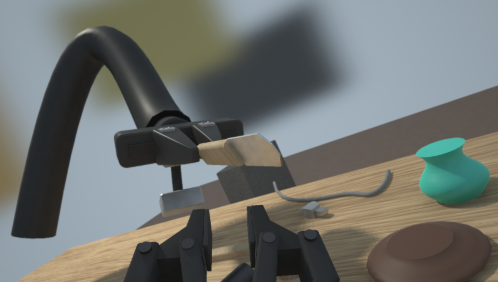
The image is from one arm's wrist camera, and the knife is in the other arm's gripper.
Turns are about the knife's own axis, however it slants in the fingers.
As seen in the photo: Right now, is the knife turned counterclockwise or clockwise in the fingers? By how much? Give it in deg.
31° counterclockwise
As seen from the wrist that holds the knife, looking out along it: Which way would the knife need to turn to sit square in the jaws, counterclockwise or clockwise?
Counterclockwise
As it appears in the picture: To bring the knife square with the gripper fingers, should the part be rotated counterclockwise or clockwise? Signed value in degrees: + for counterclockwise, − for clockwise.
-31
